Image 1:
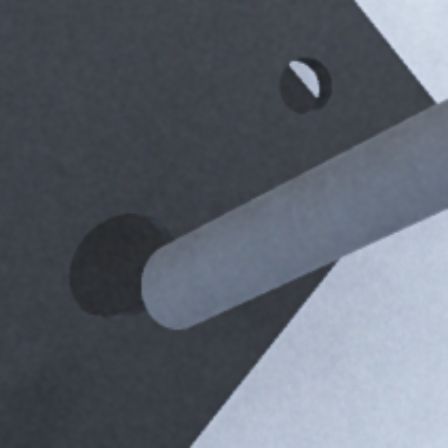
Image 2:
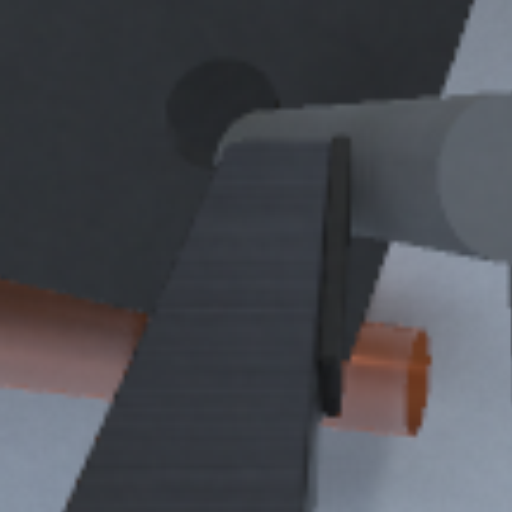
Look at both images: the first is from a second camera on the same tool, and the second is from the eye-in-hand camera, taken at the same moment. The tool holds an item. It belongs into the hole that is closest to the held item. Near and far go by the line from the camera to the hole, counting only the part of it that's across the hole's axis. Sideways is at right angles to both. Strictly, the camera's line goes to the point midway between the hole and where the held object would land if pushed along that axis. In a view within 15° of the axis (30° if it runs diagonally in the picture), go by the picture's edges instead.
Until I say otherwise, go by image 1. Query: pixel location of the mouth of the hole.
(125, 265)
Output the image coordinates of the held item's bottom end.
(178, 285)
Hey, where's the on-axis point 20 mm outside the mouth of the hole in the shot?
(181, 277)
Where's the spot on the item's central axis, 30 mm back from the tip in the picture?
(382, 185)
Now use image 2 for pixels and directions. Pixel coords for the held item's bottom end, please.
(262, 162)
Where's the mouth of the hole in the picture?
(222, 114)
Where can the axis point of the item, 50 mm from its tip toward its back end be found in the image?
(402, 170)
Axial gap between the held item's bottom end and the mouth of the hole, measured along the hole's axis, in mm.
9.8 mm
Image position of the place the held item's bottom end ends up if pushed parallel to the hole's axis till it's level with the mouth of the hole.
(257, 114)
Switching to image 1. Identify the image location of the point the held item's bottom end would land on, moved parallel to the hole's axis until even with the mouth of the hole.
(151, 278)
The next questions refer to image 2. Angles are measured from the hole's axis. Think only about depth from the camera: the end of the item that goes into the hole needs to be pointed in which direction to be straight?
Toward the camera
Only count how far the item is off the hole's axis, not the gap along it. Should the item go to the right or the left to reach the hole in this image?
The left
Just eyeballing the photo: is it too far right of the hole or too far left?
It's too far right.
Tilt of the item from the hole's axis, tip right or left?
Left
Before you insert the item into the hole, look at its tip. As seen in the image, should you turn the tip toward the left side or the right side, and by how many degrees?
The right side, 10.5 degrees
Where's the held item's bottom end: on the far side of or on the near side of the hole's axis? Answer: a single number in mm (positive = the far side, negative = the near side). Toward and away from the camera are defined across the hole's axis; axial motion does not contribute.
+0.5
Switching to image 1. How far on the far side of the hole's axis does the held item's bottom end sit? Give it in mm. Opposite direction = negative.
+3.5
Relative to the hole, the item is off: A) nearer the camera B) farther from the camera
B
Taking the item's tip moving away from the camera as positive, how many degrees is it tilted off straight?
-13.5°
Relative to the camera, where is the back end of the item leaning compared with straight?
Away from the camera
